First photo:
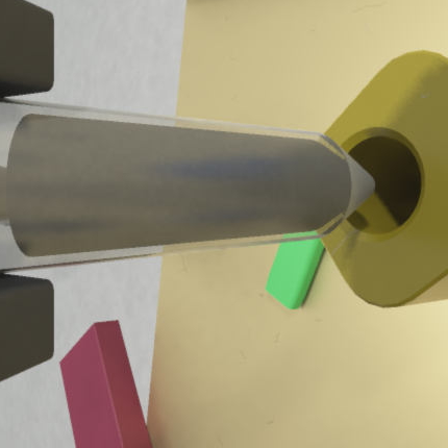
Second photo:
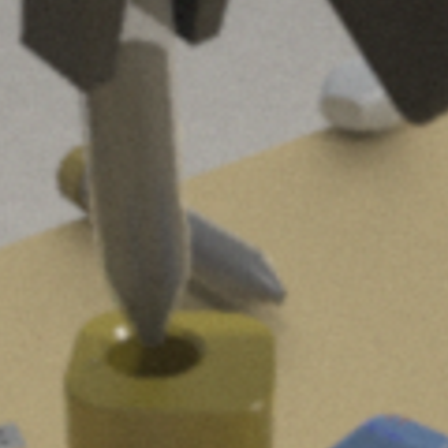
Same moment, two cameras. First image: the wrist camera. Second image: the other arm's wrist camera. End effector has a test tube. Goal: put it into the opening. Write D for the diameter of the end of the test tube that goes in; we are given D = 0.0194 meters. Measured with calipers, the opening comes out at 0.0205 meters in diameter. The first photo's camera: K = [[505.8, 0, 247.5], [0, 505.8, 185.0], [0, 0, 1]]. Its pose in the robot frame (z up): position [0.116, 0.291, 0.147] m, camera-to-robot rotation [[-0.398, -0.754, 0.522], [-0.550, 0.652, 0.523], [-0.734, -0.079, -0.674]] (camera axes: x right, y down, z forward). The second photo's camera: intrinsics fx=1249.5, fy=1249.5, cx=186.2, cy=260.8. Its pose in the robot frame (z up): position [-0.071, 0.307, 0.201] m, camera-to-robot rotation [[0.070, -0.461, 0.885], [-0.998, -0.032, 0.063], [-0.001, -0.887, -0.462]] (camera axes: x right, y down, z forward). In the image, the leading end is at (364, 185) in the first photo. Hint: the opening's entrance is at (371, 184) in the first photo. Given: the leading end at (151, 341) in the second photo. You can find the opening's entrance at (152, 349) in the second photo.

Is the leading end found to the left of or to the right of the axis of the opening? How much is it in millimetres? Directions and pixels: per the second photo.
Left, 0.3 mm

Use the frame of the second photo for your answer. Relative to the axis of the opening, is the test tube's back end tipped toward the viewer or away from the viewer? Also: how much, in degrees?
Toward, 3°

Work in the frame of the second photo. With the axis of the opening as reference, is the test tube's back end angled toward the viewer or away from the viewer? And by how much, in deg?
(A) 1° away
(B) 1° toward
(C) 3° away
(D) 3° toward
D

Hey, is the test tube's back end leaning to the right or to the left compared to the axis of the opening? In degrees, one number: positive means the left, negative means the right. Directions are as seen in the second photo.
4
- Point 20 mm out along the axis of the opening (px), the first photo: (307, 175)
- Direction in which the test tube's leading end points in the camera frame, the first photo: [0.74, 0.00, 0.67]
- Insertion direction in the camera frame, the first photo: [0.73, 0.08, 0.67]
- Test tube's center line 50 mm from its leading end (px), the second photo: (131, 130)
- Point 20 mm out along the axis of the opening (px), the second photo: (151, 268)
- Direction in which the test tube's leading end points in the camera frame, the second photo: [0.06, 0.86, 0.50]
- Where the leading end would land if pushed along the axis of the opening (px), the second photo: (151, 350)
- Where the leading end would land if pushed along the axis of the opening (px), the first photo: (371, 186)

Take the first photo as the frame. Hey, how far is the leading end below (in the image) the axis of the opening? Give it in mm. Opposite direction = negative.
0.4

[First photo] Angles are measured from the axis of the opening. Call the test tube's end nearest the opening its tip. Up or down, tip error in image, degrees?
Up 5°

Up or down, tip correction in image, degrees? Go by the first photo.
Down 5°
